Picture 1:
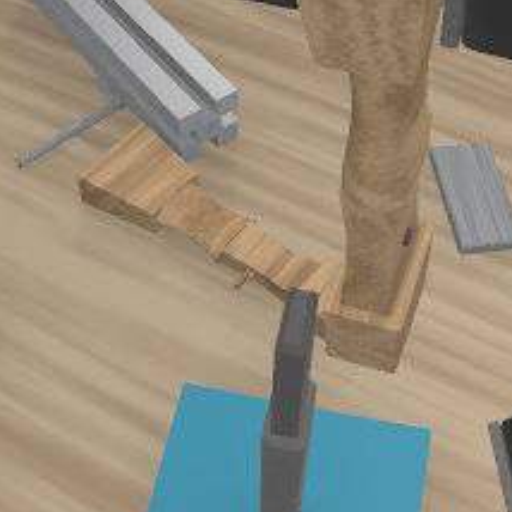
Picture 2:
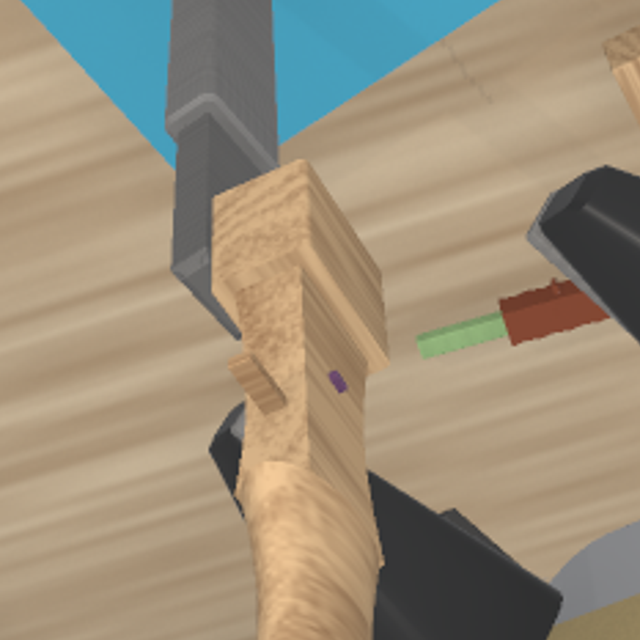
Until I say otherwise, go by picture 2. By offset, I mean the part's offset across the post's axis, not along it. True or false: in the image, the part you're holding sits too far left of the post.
False
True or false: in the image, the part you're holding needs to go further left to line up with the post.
True
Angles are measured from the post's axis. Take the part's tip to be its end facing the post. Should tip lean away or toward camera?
away
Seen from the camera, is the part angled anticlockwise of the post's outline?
No
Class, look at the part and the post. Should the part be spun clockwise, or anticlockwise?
anticlockwise
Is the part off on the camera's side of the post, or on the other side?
the camera's side
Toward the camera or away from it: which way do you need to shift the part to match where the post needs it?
Away
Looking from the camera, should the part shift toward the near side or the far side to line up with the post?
Far side
